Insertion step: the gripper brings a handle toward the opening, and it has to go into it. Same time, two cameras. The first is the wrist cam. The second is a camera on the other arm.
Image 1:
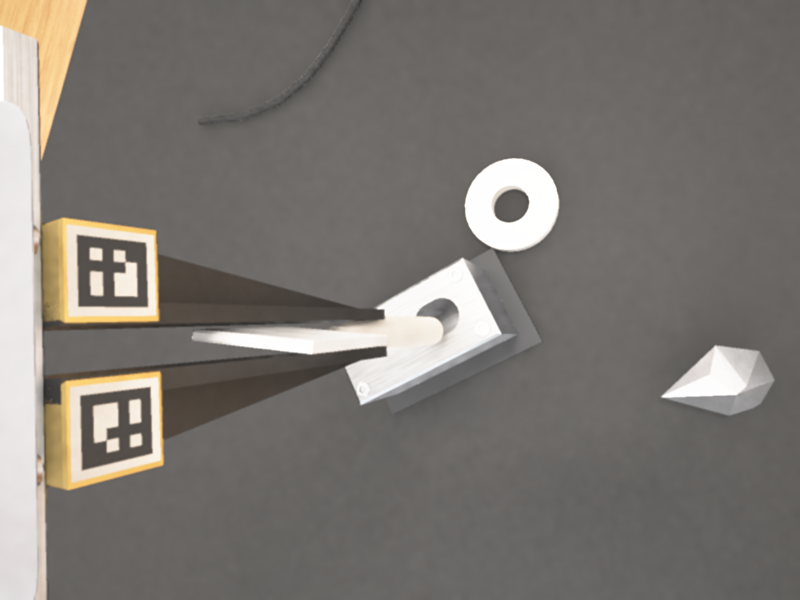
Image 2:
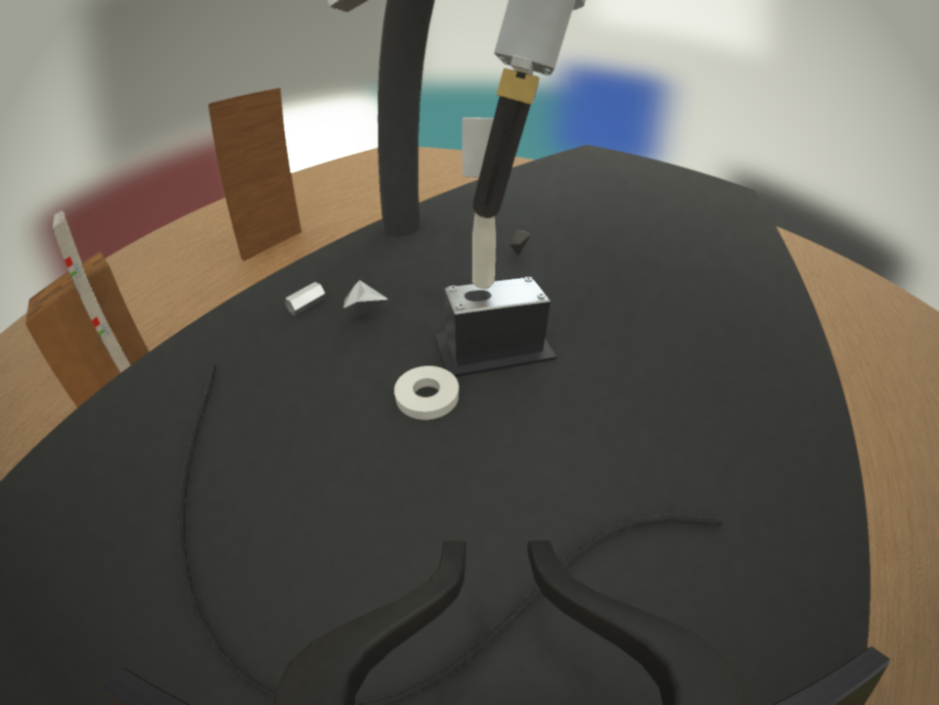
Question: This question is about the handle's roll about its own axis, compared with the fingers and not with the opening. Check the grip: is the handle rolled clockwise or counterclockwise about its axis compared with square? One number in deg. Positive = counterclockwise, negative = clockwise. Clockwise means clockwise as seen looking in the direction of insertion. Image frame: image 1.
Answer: -7.9
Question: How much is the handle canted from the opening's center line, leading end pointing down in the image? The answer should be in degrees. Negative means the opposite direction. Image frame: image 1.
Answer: -1.1
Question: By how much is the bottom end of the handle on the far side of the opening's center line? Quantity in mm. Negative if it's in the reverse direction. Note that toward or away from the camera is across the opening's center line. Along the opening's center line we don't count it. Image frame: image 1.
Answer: +2.7
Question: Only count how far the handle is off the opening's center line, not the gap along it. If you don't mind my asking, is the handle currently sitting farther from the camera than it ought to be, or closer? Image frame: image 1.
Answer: farther
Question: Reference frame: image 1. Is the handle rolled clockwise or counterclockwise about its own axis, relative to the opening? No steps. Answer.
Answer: Clockwise
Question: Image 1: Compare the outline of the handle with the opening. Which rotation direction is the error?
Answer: Clockwise
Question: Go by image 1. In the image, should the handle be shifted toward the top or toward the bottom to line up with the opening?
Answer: Toward the top
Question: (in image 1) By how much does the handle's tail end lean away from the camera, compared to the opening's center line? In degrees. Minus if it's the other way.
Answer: -0.5
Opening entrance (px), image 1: [437, 318]
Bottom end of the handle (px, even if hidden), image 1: [427, 330]
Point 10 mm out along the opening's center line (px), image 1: [429, 317]
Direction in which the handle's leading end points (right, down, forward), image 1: [0.35, 0.04, 0.93]
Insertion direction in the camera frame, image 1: [0.36, 0.06, 0.93]
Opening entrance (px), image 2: [477, 295]
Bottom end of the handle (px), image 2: [483, 286]
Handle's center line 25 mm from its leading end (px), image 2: [483, 255]
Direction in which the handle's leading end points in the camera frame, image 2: [-0.01, 0.79, 0.62]
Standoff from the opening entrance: 4.9 mm
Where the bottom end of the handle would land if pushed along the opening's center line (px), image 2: [483, 292]
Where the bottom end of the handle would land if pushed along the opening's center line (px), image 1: [430, 330]
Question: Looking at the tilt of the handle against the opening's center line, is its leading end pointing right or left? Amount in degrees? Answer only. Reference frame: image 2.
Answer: 0.3° right
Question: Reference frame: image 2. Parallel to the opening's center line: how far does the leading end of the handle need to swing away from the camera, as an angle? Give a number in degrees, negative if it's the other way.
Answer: +1.2
